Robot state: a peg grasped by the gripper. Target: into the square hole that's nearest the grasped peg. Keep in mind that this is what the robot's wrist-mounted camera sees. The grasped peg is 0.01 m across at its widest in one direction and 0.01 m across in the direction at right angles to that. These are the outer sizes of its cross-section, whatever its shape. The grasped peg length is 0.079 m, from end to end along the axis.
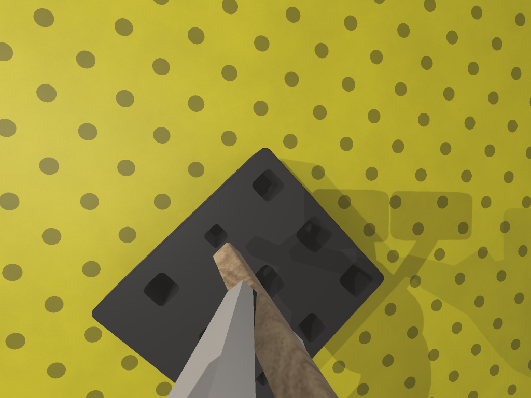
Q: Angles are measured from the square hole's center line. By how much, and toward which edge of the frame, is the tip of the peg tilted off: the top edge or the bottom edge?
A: 10° toward the top edge
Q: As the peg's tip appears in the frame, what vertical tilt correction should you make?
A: Tip tilted down
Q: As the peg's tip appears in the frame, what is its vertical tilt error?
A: Tip tilted up
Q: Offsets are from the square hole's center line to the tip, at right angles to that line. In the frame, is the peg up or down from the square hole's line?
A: It's down from the line in the frame.
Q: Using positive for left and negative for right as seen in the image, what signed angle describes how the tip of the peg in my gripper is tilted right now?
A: 11°
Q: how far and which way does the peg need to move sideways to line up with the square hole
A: 4.8 mm left
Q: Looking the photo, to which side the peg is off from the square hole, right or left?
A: Right
